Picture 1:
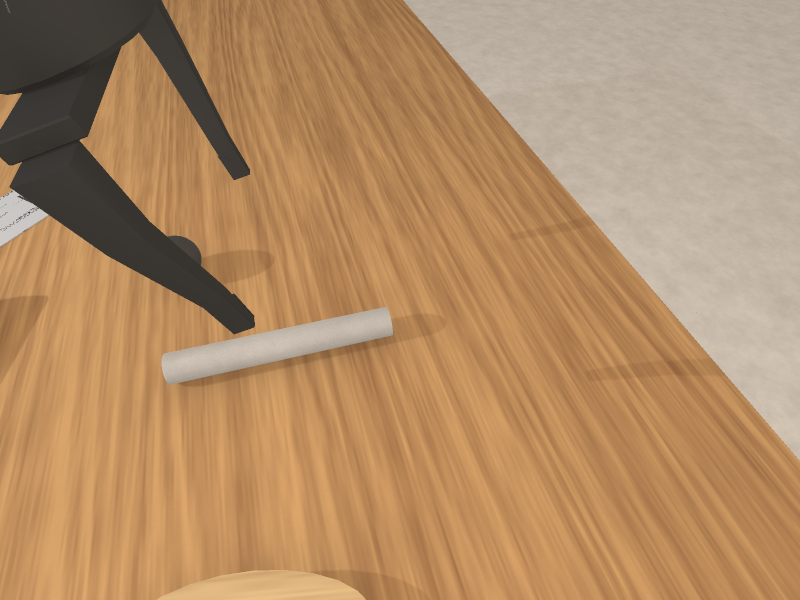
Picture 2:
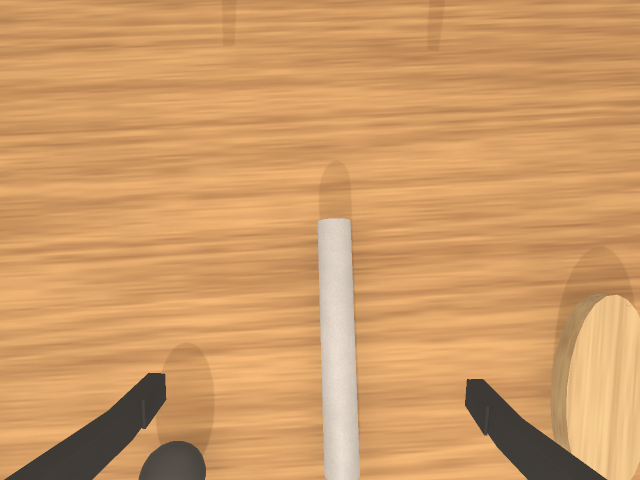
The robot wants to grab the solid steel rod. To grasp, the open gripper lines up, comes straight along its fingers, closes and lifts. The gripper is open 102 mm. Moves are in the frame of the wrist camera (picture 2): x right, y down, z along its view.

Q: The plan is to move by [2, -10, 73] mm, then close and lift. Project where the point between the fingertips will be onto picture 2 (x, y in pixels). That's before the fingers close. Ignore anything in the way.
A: [320, 318]

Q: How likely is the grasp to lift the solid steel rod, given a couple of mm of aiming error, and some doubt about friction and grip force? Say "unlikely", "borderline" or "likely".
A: borderline
